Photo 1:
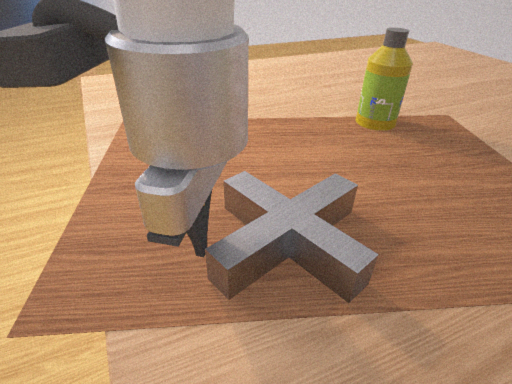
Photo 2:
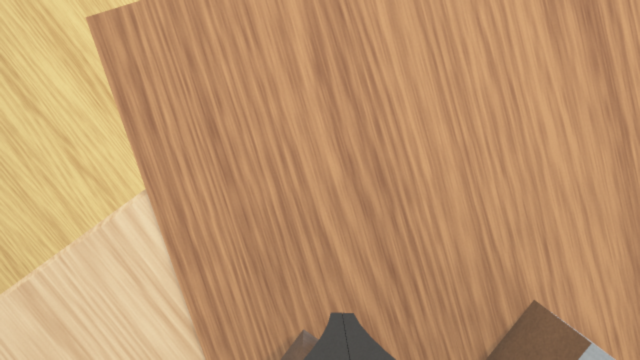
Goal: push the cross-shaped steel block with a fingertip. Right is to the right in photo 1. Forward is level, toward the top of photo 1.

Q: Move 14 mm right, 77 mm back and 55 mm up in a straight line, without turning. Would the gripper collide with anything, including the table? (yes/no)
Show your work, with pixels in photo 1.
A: Path of the gripper's tip: (201, 253) to (201, 288)
Height above the table: 12 mm to 67 mm
After 18 mm, a finger hits the cross-shaped steel block at (205, 248).
Answer: yes
